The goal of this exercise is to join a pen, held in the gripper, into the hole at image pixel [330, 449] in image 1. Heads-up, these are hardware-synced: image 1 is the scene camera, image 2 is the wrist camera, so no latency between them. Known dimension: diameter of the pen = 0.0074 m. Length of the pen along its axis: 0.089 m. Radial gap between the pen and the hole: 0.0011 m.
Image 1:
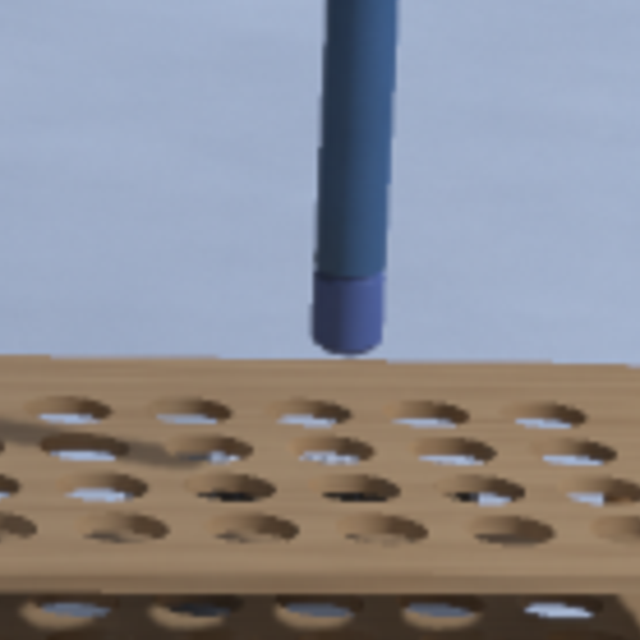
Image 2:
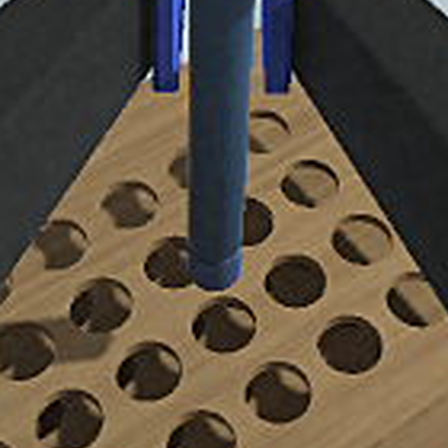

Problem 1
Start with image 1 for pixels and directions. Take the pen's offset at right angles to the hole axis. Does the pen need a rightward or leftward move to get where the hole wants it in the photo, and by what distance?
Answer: Leftward, 1 mm
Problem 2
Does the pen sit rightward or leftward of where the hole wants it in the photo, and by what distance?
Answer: Rightward, 1 mm
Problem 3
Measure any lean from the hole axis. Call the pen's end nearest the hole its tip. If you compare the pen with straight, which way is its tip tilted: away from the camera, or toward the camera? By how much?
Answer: Away from the camera, 4.5 degrees
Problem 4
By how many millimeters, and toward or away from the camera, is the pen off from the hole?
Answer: 14 mm toward the camera.
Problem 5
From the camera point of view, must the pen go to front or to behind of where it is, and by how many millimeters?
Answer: To behind, 14 mm
